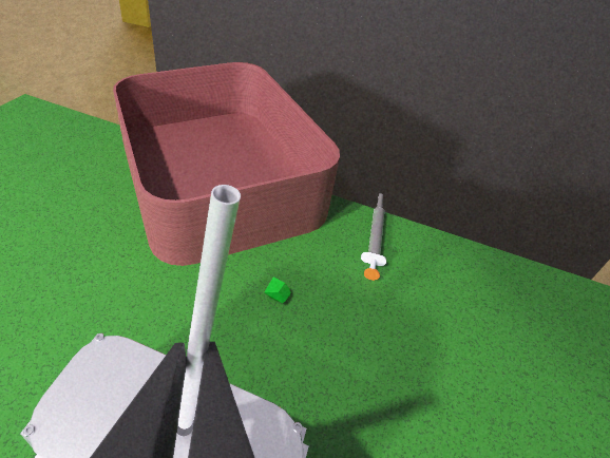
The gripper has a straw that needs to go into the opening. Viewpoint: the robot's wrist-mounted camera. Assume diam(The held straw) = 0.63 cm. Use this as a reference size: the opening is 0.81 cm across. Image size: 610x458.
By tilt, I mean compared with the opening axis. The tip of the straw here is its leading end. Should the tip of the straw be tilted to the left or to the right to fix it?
The tip should be tilted to the right.
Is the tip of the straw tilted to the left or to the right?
The tip is tilted to the left.
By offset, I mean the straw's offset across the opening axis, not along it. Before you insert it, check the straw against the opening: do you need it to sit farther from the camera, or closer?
Farther
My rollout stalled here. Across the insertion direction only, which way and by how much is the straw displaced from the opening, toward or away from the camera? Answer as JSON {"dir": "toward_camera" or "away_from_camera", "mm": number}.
{"dir": "toward_camera", "mm": 1.3}
